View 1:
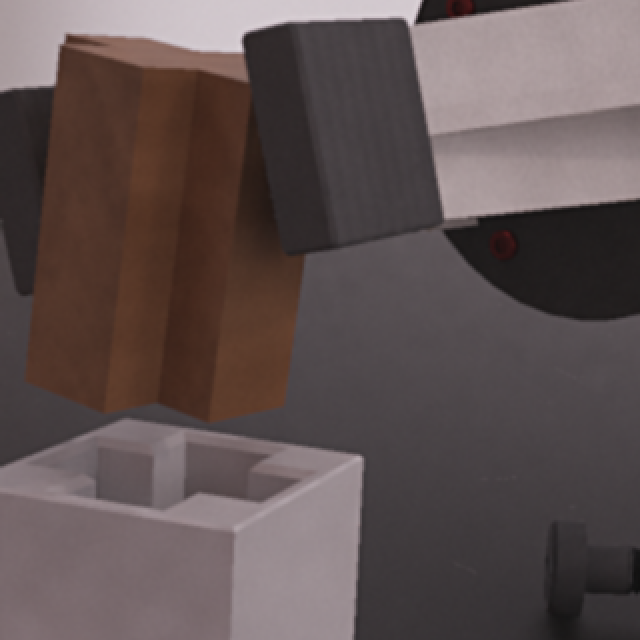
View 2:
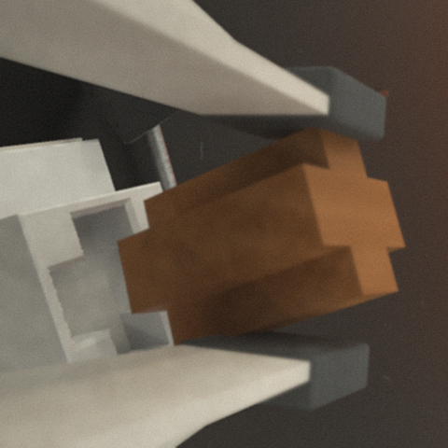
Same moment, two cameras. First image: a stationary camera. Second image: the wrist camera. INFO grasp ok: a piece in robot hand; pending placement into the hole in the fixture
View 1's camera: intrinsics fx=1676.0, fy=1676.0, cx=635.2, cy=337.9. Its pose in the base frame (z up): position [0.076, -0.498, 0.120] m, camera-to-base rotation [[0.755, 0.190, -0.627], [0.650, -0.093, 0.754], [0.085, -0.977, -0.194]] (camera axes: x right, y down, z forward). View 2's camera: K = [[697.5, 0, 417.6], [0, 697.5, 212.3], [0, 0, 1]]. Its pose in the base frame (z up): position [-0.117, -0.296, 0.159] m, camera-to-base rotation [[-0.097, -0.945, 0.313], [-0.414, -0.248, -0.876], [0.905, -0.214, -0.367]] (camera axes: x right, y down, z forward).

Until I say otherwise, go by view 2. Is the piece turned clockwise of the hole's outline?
Yes.
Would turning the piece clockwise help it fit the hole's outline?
No.
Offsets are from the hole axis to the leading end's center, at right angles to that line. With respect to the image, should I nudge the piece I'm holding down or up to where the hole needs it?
up
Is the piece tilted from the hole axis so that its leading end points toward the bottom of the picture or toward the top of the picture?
Down
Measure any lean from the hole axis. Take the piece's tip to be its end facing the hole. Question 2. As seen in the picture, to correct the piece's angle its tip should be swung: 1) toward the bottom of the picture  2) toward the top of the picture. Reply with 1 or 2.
2
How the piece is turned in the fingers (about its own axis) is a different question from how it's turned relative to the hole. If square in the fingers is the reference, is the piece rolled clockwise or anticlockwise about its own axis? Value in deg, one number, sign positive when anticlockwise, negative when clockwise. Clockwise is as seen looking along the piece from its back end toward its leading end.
0.7
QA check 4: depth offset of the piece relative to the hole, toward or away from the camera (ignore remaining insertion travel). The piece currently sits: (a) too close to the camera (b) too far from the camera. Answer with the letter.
b
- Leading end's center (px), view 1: [157, 379]
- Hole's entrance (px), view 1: [174, 467]
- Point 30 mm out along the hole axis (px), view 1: [182, 212]
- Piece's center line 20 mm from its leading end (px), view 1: [178, 209]
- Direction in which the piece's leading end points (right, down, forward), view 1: [-0.18, 0.96, 0.23]
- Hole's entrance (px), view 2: [127, 283]
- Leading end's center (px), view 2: [184, 275]
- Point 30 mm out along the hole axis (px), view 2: [264, 251]
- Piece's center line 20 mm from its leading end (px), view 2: [274, 241]
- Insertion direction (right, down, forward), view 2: [-0.91, 0.21, 0.37]
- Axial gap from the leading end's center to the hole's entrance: 10.8 mm
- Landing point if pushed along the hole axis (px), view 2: [138, 285]
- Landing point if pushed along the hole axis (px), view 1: [154, 470]
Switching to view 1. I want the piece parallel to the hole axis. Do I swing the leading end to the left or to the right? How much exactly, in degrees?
4.8° right
